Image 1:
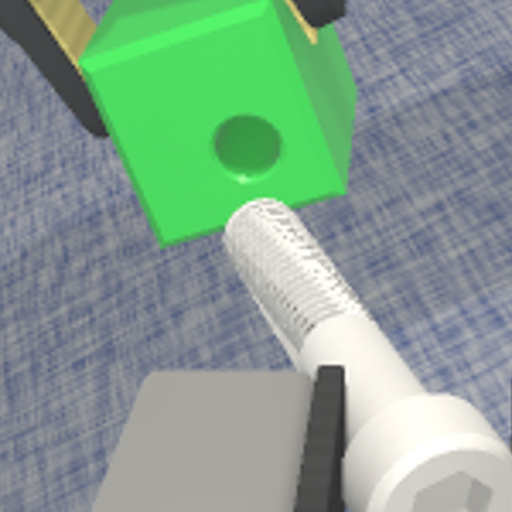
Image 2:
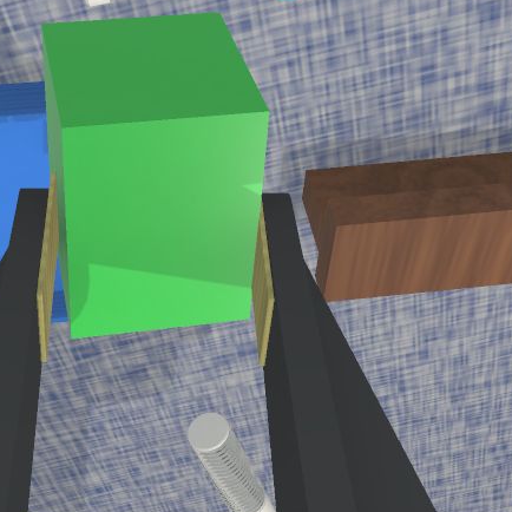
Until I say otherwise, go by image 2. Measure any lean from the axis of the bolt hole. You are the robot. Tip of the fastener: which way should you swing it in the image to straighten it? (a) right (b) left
a
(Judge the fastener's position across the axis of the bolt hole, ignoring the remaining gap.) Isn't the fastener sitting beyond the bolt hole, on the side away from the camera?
No
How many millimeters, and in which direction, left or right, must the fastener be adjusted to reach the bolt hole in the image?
8.7 mm, left
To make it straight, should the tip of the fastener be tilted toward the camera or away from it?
The tip should be tilted 9.9° away from the camera.
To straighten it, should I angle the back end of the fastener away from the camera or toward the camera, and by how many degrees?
Toward the camera, 9.9 degrees
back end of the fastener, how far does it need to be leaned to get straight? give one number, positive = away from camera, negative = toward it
-9.9°
